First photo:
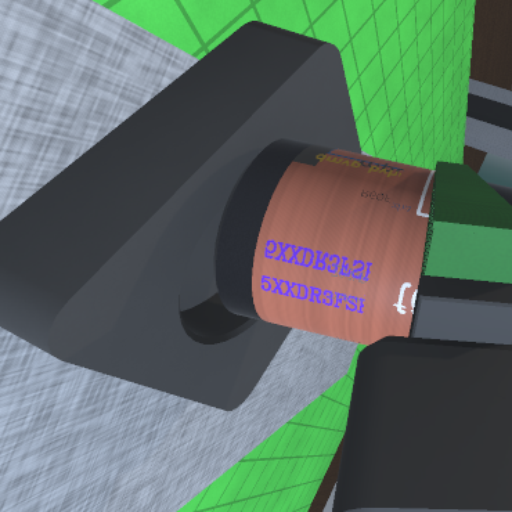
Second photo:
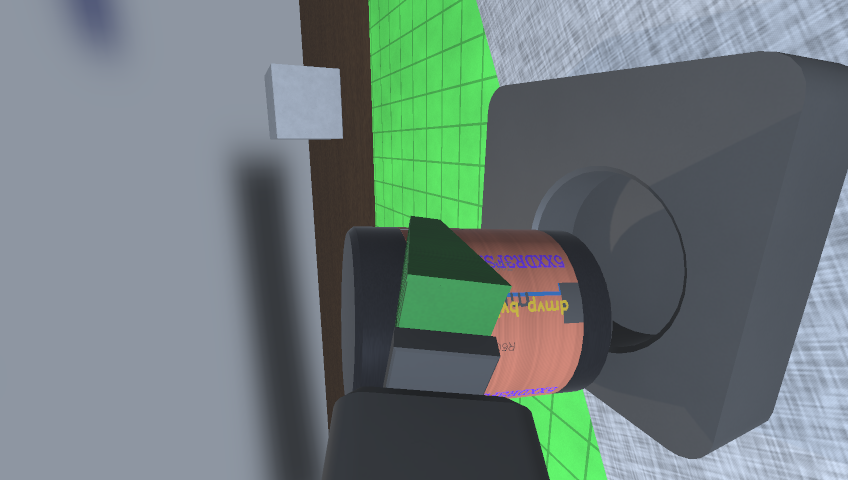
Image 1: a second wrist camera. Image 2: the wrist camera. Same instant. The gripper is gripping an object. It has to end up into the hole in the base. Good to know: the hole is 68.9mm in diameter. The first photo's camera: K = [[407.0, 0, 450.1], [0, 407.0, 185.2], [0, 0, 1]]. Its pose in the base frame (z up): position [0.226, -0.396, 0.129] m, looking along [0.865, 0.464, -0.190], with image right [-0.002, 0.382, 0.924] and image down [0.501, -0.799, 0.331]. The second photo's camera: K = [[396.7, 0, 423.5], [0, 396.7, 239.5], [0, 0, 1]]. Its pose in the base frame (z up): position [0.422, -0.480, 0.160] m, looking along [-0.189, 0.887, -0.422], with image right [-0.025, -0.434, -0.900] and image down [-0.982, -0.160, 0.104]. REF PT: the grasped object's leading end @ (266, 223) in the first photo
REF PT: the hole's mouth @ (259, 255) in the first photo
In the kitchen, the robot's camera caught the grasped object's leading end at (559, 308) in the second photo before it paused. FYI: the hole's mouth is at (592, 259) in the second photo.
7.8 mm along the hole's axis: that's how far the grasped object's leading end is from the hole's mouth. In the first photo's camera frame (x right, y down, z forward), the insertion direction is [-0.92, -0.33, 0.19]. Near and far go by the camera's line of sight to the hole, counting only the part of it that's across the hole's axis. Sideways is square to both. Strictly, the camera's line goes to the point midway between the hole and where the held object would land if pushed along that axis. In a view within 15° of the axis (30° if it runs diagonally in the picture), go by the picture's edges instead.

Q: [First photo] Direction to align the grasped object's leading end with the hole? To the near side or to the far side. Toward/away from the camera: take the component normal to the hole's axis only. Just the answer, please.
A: far side

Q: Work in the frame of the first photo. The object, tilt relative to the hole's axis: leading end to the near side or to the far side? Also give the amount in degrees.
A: 7° to the near side

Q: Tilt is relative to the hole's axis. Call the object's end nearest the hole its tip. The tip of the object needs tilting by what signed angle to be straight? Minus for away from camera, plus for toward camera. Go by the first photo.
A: -7°

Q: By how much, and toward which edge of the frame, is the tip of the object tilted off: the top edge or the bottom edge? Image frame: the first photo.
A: 10° toward the bottom edge

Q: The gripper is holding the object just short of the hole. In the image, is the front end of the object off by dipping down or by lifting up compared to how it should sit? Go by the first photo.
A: down
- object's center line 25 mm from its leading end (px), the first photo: (333, 238)
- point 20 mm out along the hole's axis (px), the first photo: (301, 273)
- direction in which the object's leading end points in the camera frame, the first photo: [-0.98, -0.22, 0.03]
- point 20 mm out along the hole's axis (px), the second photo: (553, 266)
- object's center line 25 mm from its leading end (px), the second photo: (504, 310)
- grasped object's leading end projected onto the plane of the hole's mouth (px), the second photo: (573, 304)
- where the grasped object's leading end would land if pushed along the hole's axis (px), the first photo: (249, 215)

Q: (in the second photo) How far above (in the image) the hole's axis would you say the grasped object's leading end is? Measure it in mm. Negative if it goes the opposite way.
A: -16

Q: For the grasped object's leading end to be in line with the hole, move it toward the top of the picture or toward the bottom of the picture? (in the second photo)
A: up
